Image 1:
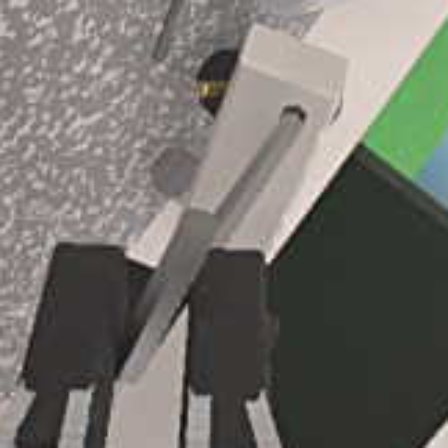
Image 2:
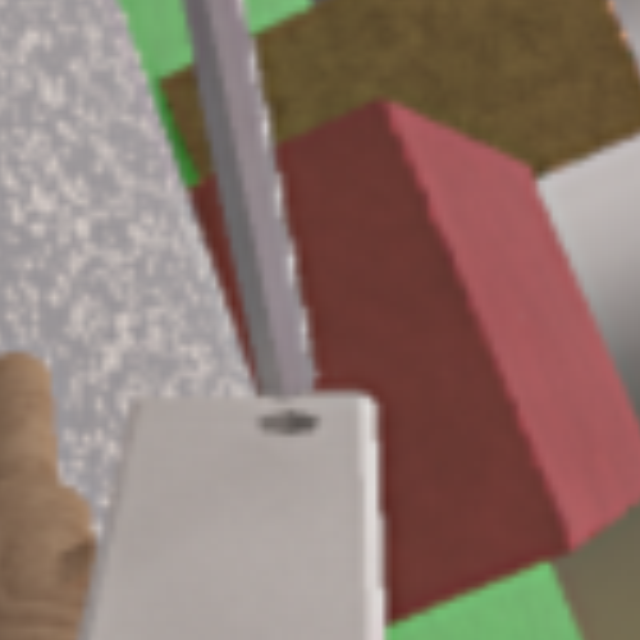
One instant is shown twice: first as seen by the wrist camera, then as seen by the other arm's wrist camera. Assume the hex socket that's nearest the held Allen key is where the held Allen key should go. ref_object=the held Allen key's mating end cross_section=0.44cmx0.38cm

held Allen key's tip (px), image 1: (292, 124)
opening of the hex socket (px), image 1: (293, 116)
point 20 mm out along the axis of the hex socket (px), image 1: (277, 177)
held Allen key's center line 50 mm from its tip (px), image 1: (174, 295)
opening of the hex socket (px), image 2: (288, 422)
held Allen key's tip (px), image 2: (289, 389)
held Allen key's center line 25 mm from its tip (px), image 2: (224, 57)
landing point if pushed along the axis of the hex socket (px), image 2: (289, 422)
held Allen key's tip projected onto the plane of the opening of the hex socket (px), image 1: (293, 116)
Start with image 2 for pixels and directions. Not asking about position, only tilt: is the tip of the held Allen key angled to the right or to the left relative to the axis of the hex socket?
right
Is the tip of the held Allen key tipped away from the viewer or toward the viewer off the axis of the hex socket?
away
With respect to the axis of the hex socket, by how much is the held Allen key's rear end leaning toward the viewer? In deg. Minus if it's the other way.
1.7
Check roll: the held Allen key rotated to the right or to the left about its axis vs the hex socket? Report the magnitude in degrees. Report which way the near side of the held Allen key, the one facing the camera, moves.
Can't tell exactly from this view: somewhere between 25.0 degrees left and 3.0 degrees right. A closer look or another angle would help.
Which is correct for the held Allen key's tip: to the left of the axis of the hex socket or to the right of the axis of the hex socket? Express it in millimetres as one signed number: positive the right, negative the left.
0.0
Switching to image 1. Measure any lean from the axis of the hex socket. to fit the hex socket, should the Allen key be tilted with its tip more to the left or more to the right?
left
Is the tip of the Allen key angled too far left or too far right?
Too far right
